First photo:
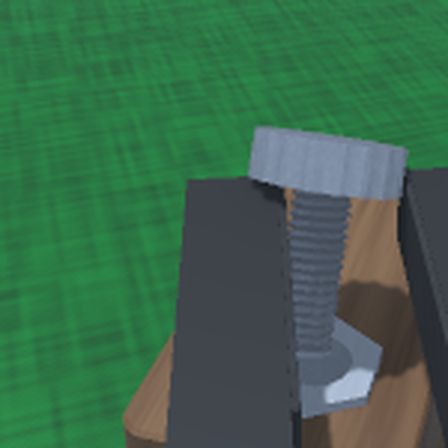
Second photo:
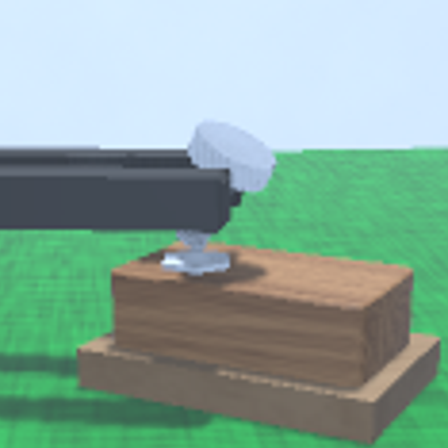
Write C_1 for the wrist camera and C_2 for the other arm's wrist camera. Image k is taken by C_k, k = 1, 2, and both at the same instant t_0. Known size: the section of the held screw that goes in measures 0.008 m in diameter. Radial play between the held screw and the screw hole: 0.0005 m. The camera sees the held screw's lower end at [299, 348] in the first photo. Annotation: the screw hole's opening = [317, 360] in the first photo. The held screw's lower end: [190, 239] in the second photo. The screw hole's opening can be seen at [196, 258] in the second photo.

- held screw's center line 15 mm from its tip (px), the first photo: [318, 227]
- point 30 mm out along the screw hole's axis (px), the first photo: [317, 157]
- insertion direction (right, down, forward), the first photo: [-0.03, 0.90, 0.43]
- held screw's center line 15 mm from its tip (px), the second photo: [216, 186]
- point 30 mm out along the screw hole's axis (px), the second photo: [194, 126]
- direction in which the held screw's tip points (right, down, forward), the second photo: [-0.43, 0.75, 0.50]
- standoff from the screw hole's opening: 3.7 mm
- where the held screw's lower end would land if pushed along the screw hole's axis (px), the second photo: [190, 255]
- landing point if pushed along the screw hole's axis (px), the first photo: [300, 371]

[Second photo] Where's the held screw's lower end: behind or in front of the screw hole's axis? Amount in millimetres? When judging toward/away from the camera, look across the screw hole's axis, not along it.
2.5 mm behind

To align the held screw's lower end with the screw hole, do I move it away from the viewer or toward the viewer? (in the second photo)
toward

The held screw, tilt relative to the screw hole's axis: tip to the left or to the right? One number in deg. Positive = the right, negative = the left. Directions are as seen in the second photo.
-24

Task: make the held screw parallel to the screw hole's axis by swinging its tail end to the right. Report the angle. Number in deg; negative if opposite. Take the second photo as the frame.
-24

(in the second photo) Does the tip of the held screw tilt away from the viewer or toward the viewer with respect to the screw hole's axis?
away

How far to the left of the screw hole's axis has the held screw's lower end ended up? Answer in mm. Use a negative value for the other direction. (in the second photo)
1.3

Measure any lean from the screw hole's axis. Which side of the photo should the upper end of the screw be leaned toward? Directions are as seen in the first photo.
The left.

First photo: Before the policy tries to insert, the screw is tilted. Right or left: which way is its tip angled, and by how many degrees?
Left, 9 degrees
